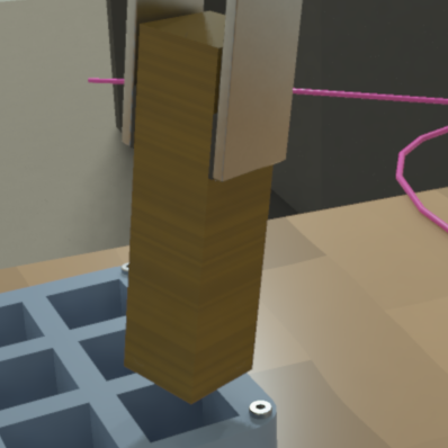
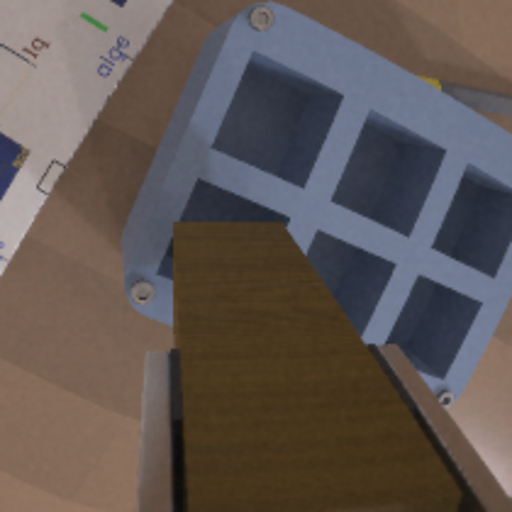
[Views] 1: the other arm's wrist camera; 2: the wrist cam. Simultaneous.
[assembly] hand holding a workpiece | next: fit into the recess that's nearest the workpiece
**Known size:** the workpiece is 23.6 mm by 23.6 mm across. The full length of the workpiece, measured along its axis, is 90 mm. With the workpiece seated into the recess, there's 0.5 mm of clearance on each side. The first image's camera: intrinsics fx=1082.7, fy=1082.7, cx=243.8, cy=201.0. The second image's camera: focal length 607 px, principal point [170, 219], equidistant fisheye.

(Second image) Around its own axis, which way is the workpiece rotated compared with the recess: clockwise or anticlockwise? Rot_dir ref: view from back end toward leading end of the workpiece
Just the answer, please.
Anticlockwise

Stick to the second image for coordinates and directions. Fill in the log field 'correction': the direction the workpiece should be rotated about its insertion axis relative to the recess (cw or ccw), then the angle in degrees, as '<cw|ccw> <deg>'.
cw 23.5

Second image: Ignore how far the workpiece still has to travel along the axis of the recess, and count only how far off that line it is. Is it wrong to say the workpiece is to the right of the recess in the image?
Yes

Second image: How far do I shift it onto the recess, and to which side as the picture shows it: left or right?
1 mm to the right

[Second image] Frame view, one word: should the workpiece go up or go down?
up

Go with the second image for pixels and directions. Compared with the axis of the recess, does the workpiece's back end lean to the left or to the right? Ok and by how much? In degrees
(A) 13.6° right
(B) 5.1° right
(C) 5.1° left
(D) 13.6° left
C

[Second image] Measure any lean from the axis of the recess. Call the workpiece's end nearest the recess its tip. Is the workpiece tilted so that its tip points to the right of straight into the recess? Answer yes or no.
yes

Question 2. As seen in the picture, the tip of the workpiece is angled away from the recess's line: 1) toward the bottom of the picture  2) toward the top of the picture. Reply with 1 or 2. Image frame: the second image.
2

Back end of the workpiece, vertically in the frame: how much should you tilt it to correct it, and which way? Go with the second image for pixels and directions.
3.9°, up

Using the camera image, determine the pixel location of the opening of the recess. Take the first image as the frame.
[176, 405]

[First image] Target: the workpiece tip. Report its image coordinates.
[188, 367]

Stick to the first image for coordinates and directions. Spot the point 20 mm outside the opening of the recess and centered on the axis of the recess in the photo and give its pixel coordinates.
[172, 337]

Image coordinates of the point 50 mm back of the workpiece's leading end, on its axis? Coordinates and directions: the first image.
[201, 189]

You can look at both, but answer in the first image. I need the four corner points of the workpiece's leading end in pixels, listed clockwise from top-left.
[123, 366], [186, 335], [252, 369], [191, 404]

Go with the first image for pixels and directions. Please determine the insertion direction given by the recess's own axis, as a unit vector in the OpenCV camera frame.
[0.03, 0.92, 0.39]

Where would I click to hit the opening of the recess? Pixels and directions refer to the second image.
[224, 245]

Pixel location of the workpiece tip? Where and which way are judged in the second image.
[226, 272]

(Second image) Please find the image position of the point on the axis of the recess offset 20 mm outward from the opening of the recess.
[242, 268]

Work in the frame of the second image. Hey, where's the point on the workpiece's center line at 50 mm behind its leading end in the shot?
[258, 389]

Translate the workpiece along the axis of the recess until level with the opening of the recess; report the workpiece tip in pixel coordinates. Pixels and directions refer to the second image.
[218, 261]

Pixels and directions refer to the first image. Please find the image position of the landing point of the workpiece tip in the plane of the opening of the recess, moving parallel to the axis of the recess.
[190, 400]
